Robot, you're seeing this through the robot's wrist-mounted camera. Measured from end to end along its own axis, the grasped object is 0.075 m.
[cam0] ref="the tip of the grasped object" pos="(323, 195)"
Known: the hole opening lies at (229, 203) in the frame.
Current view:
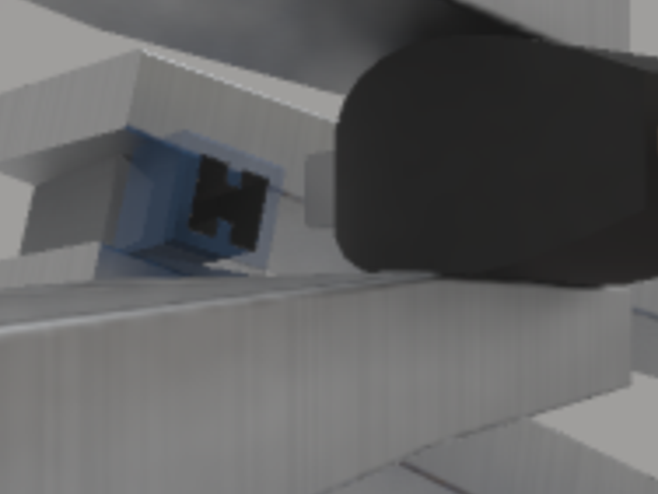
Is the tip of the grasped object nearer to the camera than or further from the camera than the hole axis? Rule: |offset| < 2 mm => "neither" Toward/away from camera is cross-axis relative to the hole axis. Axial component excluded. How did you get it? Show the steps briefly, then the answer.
Leading end at (323, 195), hole at (229, 203)
Gap along the axis ≈ 8.4 mm
Pushed straight in, it lands at (249, 216)
Its miss has a component of 15.1 px further from the camera
Scale that way ≈ 13.65 px/mm
Offset = 15.1 / 13.65 = 1.1 mm
So: neither
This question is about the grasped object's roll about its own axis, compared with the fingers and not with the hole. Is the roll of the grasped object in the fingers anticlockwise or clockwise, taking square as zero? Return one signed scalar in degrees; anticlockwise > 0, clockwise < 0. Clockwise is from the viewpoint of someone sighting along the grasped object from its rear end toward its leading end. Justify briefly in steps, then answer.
Across its leading end, its midline runs from (323, 171) to (324, 218)
Square in the fingers, that would run from (323, 171) to (324, 218)
So it's rolled about 0°
So: 0
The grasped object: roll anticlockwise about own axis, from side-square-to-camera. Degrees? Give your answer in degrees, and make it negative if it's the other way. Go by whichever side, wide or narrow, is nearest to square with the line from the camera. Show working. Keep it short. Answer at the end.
Across its leading end, its midline runs from (323, 171) to (324, 218)
Square to the camera, that would run from (320, 172) to (327, 218)
So it's rolled about 10° clockwise
So: -10
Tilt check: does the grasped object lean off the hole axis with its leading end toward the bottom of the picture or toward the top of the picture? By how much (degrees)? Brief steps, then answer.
Leading end at (323, 195)
20 mm back along its center line: (540, 165)
If it were straight, that would be at (547, 132)
The difference has a component of 30.3 px toward the bottom of the picture
At about 20.16 px/mm, that's 30.3 / 20.16 = 1.5 mm
Its rear end leans asin(1.5 / 20) = 4° that way, so its leading end points toward the top of the picture
So: Up, 4°
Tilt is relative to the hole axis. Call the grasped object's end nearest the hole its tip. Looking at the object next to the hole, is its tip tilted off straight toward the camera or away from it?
Its tip is tilted off away from the camera.
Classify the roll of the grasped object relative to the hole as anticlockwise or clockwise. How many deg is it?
Anticlockwise, 15°
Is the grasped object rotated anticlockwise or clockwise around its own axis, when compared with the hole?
Anticlockwise
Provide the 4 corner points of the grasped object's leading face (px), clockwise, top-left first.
(303, 170), (343, 173), (343, 220), (303, 217)
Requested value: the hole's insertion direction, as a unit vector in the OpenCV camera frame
[-0.65, 0.10, 0.76]
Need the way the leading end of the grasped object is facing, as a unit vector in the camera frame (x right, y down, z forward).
[-0.63, 0.02, 0.78]
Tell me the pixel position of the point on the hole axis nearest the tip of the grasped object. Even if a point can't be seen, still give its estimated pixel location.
(303, 181)
